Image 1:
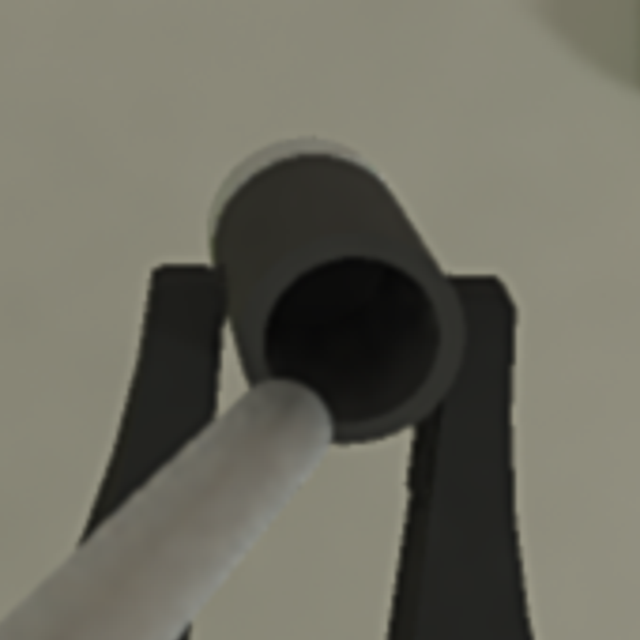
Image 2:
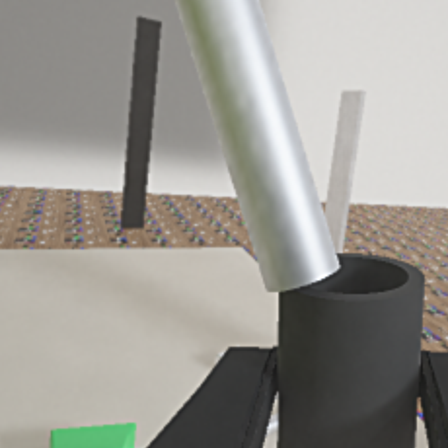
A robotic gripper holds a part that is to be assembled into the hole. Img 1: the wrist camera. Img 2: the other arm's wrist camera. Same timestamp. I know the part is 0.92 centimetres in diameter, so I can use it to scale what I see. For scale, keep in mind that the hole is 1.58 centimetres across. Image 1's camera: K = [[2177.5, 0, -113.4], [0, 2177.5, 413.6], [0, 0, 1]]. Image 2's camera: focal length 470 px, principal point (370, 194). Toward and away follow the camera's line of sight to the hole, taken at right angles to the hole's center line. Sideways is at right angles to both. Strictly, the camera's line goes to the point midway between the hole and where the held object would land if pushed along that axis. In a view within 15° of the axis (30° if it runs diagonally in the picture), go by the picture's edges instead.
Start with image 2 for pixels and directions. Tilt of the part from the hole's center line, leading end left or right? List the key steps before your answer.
Leading end at (303, 277)
30 mm back along its center line: (228, 34)
If it were straight, that would be at (307, 18)
The difference has a component of 83.4 px left
At about 8.91 px/mm, that's 83.4 / 8.91 = 9.4 mm
Its back end leans asin(9.4 / 30) = 18° that way, so its leading end points right
So: right
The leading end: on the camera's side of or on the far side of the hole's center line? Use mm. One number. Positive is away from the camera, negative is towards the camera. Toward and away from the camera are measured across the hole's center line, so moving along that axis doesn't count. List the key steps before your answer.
Image 2: leading end at (303, 277), hole at (352, 273)
Image 1: leading end at (280, 429), hole at (351, 340)
Let g be the gap along the axis, d the offset away from image 2's camera, and s the offset to the right in image 2
s ≈ -6.3 mm
In image 2 it looks -0.7 mm out along the axis: 0.95 g + 0.32 d + 0.02 s = -0.7
In image 1 it looks 4.8 mm out along the axis: 0.33 g - 0.86 d + 0.4 s = 4.8
Solving: g = 2.0 mm, d = -7.7 mm
So: -7.7
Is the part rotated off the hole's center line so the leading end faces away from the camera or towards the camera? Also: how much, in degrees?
6° towards
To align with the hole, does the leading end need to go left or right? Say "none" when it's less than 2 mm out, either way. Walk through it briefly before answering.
Leading end at (303, 277), hole at (352, 273)
Gap along the axis ≈ 2.0 mm
Pushed straight in, it lands at (303, 293)
Its miss has a component of 48.5 px left
Scale that way ≈ 7.7 px/mm
Offset = 48.5 / 7.7 = 6.3 mm
So: right
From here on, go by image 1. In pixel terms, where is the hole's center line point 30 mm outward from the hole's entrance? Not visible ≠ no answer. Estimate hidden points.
(404, 459)
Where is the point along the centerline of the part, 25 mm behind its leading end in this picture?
(214, 500)
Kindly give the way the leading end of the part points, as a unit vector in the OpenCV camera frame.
[0.37, -0.22, 0.90]
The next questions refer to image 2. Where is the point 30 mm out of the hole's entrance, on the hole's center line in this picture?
(359, 50)
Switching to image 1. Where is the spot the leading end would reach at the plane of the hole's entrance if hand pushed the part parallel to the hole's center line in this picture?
(277, 422)
